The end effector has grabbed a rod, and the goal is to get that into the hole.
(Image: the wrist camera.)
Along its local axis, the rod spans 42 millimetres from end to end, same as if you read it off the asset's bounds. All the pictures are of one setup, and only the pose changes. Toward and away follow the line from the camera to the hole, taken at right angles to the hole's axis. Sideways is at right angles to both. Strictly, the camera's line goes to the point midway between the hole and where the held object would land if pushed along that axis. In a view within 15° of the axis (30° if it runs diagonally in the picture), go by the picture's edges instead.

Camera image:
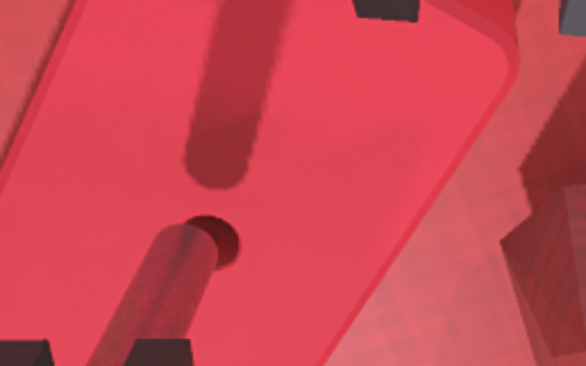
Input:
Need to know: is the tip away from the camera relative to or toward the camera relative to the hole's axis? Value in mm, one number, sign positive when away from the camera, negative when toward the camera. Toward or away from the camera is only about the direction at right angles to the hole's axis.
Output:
-4

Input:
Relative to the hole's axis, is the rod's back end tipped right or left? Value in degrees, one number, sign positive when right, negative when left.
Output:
0

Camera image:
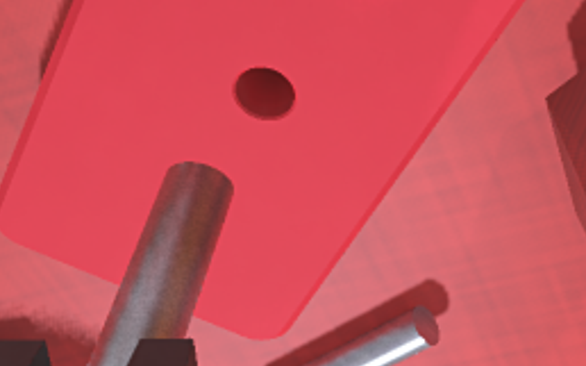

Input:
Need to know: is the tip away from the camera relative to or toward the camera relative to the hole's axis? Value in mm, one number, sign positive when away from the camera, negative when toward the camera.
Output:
-1

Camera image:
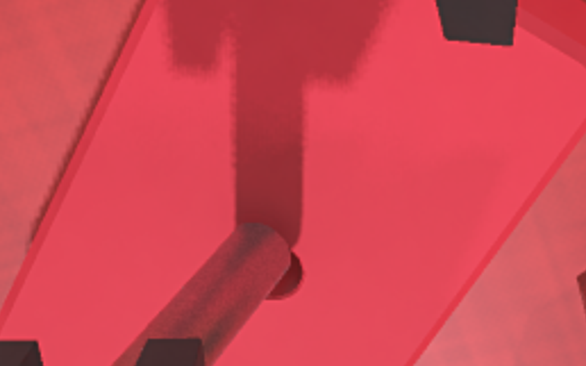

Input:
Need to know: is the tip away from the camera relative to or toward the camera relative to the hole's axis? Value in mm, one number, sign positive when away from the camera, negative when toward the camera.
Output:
-4

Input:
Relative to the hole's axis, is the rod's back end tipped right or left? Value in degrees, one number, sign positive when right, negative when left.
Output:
-10
